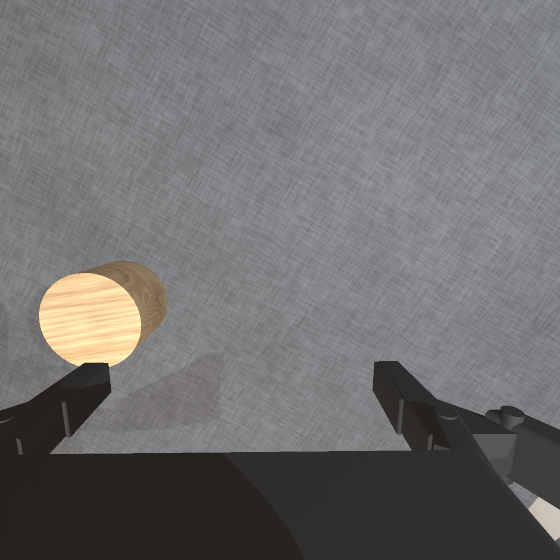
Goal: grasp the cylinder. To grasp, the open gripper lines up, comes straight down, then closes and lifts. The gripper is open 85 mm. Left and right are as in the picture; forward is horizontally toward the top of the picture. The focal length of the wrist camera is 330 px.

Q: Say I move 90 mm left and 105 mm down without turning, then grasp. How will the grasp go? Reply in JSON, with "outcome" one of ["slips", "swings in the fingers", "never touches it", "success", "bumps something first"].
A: {"outcome": "success"}
